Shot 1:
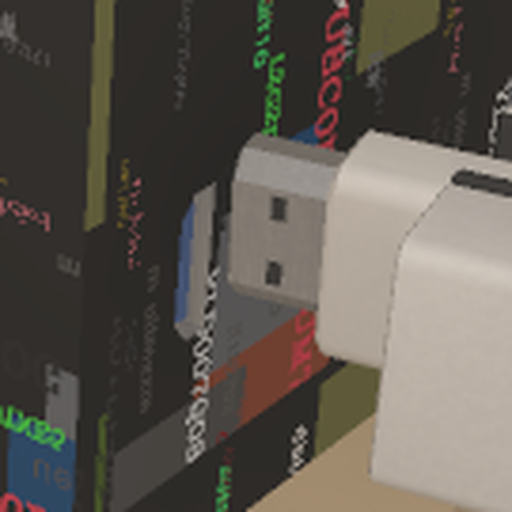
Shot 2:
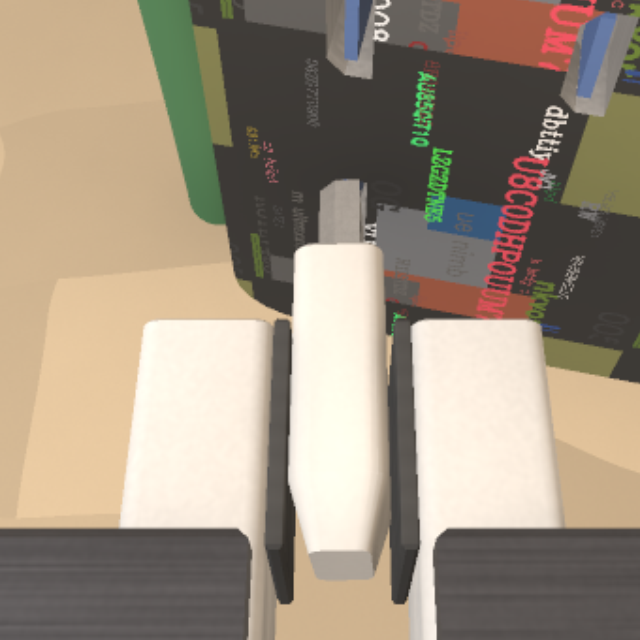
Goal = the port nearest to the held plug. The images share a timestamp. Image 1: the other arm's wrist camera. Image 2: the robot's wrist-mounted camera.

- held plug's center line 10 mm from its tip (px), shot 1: (351, 245)

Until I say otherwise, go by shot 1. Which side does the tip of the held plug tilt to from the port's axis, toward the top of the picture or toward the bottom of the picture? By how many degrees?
down, 6 deg

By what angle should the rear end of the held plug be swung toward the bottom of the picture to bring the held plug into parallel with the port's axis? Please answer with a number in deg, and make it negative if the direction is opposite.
6

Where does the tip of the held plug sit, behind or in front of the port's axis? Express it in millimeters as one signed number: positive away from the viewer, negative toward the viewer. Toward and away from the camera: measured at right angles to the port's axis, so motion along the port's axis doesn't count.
-2.9

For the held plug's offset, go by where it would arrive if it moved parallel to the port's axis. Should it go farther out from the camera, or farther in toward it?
Farther out from the camera, 2.9 mm.
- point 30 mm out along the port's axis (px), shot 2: (290, 445)
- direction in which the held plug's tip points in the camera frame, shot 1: [-0.89, -0.27, 0.38]
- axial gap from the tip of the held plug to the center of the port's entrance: 3.9 mm
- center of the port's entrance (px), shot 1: (194, 266)
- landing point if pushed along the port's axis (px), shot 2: (349, 185)
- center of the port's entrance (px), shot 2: (346, 212)

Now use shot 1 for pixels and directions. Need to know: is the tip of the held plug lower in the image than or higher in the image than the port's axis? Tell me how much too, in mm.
higher, 5.2 mm

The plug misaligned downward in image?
No
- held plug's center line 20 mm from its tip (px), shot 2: (342, 374)
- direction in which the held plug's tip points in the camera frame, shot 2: [0.00, -0.82, 0.57]
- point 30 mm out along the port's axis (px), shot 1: (505, 384)
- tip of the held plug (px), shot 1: (238, 217)
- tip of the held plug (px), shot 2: (342, 212)
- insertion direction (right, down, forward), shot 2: [0.20, -0.80, 0.57]

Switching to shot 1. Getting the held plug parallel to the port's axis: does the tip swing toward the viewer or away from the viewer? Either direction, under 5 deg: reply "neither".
away

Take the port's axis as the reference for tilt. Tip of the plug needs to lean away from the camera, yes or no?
Yes
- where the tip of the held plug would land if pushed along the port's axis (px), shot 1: (200, 203)
